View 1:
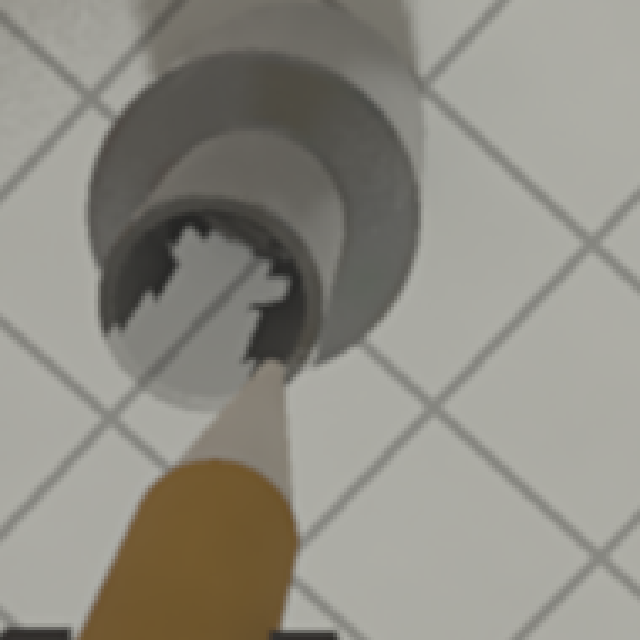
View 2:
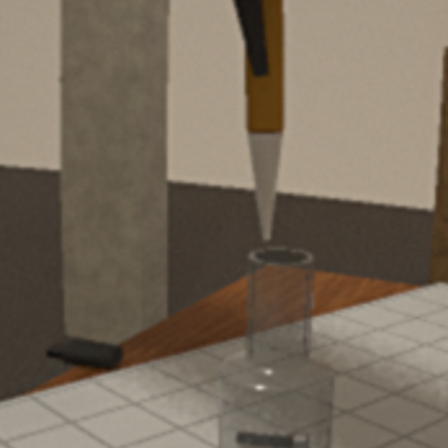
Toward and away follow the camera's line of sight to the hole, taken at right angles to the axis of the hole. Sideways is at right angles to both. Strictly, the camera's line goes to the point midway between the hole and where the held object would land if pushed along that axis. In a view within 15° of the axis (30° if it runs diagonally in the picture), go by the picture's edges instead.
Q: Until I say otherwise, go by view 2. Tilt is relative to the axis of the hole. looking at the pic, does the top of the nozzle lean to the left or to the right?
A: left
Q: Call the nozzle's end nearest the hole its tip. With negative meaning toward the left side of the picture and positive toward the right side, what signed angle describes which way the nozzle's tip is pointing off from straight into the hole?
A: +2°
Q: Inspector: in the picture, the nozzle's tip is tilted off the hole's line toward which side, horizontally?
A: Right
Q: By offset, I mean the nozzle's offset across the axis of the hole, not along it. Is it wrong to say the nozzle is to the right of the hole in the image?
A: Yes
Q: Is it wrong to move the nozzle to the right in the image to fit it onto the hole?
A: No
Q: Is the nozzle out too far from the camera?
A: No
